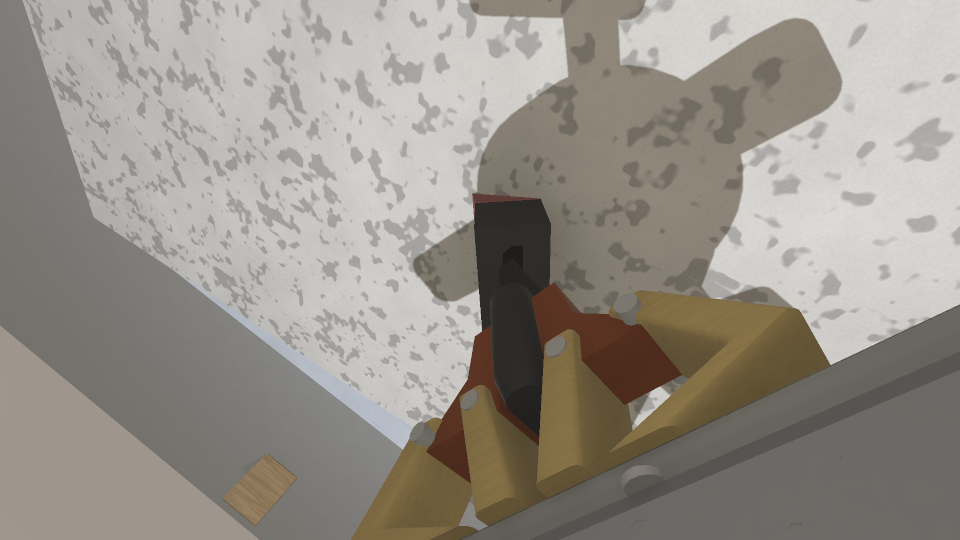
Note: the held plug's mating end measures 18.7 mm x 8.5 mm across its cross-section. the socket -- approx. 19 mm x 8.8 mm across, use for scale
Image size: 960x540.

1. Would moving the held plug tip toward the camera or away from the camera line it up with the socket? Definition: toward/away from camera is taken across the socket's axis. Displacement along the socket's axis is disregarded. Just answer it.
away
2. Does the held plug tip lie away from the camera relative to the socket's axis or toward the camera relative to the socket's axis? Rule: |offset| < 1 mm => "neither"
toward
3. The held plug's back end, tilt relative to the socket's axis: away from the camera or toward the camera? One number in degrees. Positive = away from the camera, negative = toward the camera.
-1
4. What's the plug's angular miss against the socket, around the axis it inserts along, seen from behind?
37 degrees counterclockwise
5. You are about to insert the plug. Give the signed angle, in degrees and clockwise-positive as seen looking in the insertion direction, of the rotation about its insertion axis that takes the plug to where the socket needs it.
+37°
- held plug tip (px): (520, 286)
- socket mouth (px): (514, 269)
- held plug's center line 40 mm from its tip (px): (536, 376)
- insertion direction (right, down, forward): [0.00, -0.48, 0.88]
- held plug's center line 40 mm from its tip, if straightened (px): (535, 378)
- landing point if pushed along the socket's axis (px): (514, 252)
